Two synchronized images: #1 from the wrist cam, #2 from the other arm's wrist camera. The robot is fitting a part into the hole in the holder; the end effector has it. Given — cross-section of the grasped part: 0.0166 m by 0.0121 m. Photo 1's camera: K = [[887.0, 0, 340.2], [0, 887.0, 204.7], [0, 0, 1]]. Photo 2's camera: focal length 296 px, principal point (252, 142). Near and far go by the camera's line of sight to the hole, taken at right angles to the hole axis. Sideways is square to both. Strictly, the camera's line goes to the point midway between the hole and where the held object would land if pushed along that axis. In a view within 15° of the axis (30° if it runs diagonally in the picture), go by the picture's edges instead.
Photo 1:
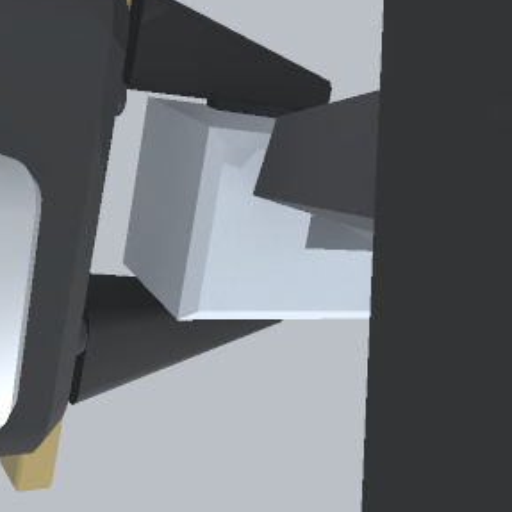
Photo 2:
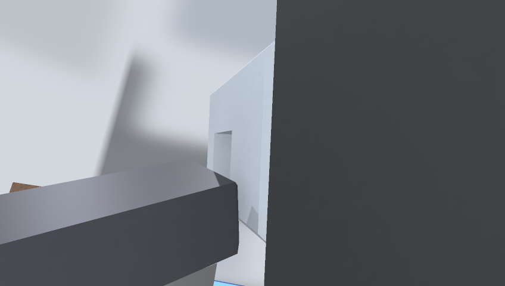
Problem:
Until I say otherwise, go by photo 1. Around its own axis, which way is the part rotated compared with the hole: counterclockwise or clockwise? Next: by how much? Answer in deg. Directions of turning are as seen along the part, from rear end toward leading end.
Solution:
11° clockwise
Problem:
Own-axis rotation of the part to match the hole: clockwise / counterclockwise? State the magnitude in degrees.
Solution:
11° counterclockwise
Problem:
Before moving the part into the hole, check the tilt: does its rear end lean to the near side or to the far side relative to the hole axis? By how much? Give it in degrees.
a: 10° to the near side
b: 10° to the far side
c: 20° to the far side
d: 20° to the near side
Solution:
d
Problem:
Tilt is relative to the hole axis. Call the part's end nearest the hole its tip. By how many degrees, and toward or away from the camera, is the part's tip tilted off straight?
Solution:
20 degrees, away from the camera.
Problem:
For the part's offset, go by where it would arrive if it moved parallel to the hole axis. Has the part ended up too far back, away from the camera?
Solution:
No
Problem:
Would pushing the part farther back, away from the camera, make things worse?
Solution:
No
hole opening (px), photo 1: (356, 213)
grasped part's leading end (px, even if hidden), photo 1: (314, 173)
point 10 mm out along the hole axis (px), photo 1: (390, 231)
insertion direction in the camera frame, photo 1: [-0.50, -0.26, 0.82]
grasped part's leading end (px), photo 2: (216, 199)
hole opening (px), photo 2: (220, 160)
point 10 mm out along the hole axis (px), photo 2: (173, 159)
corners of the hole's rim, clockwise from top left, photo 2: (214, 133), (232, 130), (229, 195), (212, 184)
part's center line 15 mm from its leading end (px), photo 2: (129, 225)
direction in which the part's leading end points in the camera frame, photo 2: [0.80, -0.15, 0.58]
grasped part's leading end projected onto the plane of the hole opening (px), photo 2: (232, 199)
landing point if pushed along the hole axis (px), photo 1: (305, 168)
